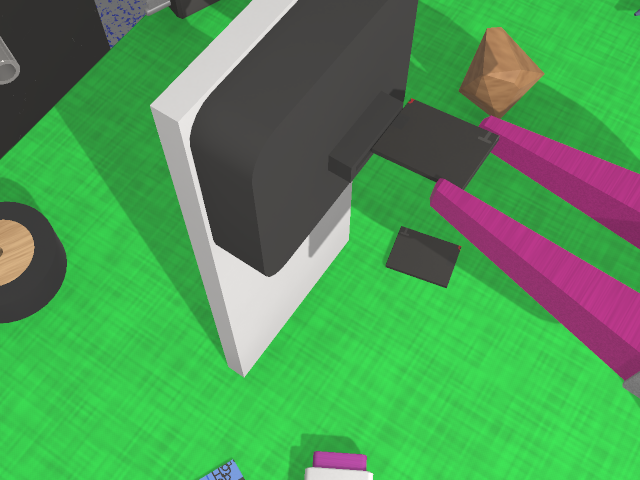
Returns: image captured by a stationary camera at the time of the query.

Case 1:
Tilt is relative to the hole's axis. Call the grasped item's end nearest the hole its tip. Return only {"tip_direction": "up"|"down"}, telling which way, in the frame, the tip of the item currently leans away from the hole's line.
{"tip_direction": "down"}
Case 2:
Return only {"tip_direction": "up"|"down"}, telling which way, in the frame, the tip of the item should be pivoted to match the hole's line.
{"tip_direction": "up"}
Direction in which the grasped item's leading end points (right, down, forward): [-0.82, -0.43, 0.37]
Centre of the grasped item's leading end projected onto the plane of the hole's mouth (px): (390, 124)
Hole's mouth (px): (377, 142)
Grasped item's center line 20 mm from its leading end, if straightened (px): (445, 154)
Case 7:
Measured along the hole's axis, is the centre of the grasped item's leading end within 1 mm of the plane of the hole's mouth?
Yes
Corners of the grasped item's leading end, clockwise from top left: (411, 97), (411, 102), (371, 152), (371, 148)
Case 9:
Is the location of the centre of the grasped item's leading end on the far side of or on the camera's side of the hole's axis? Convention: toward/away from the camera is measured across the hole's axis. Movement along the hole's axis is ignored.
Far side
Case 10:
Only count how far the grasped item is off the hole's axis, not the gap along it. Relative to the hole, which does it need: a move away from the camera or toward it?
toward
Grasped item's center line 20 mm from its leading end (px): (446, 149)
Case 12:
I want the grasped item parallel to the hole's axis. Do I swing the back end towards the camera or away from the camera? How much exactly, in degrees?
5° away
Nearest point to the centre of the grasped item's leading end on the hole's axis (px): (378, 142)
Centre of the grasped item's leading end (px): (391, 124)
